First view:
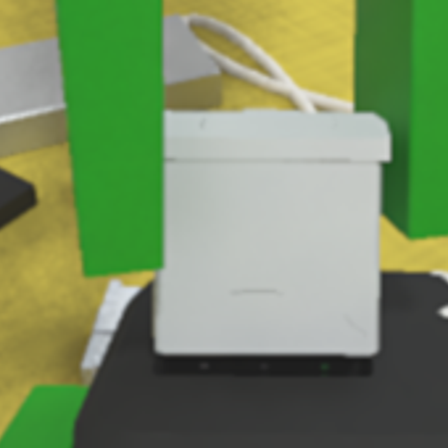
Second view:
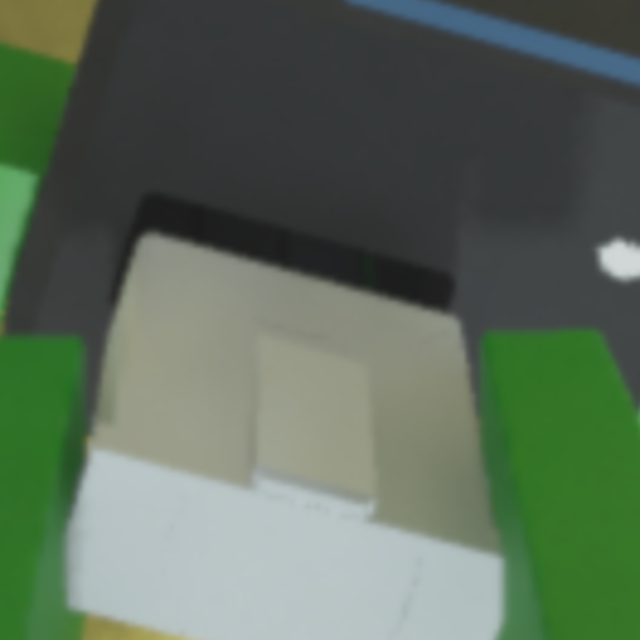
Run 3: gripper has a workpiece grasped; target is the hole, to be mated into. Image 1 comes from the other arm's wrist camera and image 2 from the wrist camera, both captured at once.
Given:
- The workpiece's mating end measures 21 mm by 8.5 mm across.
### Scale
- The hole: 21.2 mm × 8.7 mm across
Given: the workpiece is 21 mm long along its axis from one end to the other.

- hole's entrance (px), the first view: x=264, y=352
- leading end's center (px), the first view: x=268, y=333
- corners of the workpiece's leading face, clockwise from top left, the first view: x=168, y=311, x=372, y=313, x=378, y=357, x=153, y=355
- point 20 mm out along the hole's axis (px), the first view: x=265, y=156
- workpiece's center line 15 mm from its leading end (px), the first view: x=268, y=184
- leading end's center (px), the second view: x=284, y=332
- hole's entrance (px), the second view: x=282, y=291
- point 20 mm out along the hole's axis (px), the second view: x=282, y=512
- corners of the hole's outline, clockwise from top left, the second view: x=142, y=188, x=460, y=276, x=419, y=393, x=105, y=307
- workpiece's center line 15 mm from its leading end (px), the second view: x=284, y=499
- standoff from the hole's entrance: 2.6 mm
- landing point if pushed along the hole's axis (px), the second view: x=284, y=308
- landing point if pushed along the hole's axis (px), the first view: x=268, y=357
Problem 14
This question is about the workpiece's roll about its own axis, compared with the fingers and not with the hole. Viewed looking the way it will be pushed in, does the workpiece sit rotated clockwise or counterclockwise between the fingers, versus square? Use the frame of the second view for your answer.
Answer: clockwise
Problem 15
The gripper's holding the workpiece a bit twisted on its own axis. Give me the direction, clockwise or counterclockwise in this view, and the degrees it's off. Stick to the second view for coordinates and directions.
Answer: Clockwise, 17.3°
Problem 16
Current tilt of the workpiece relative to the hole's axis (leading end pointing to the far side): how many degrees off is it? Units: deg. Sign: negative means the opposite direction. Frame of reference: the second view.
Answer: 0.2
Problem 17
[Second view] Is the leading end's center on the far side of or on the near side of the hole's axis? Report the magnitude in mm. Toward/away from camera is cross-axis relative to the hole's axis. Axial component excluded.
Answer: 1.2 mm to the far side
